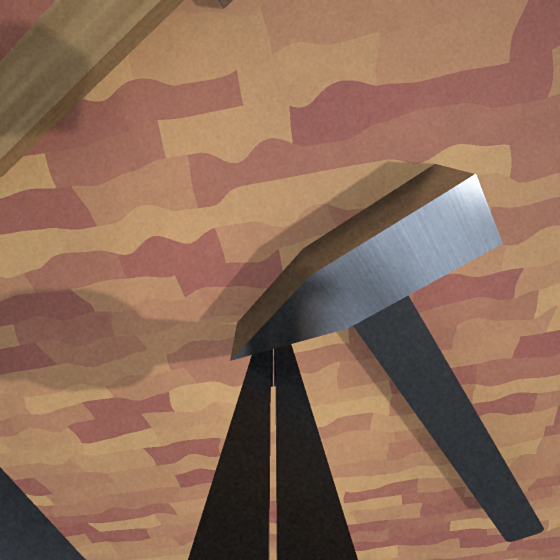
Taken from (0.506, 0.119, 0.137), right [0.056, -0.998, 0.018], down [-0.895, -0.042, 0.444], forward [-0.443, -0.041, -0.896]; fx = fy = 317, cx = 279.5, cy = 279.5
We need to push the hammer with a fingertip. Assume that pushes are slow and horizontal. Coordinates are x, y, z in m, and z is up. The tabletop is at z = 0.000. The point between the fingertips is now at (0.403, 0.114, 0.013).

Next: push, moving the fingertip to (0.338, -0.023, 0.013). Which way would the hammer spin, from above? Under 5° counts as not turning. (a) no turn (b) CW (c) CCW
c
